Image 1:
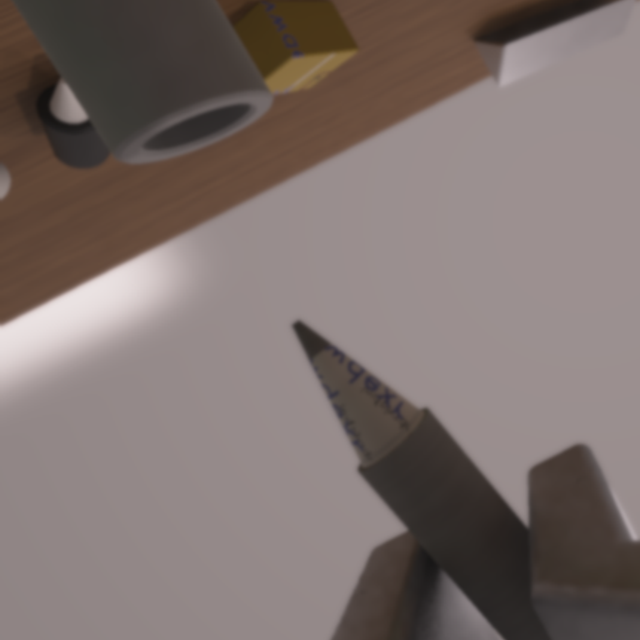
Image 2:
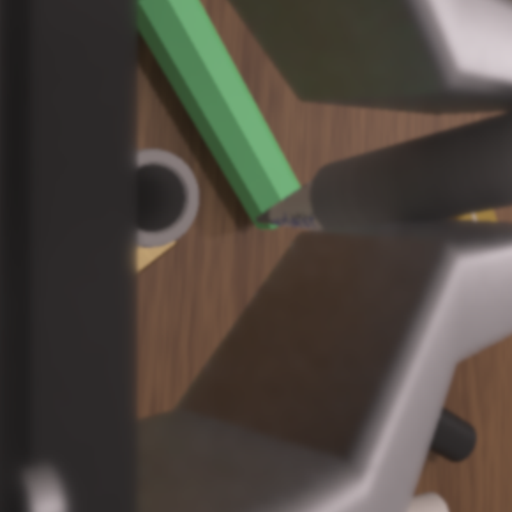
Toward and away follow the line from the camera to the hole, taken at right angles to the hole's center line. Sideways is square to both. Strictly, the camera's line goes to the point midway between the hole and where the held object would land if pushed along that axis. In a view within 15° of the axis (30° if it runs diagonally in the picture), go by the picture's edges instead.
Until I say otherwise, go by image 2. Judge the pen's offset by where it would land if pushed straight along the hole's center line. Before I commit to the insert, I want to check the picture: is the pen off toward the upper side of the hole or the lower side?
It's off toward the lower side in the picture.

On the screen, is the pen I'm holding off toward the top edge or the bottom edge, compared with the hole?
bottom

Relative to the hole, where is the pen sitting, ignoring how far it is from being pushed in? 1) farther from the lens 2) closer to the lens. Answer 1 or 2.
1

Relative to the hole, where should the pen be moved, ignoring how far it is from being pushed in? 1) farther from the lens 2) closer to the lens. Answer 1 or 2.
2

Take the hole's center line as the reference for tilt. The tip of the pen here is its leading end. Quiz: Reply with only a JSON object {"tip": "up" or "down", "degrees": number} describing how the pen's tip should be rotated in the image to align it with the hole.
{"tip": "up", "degrees": 8}

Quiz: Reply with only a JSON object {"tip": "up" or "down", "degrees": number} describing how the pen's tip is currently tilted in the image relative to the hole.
{"tip": "down", "degrees": 8}
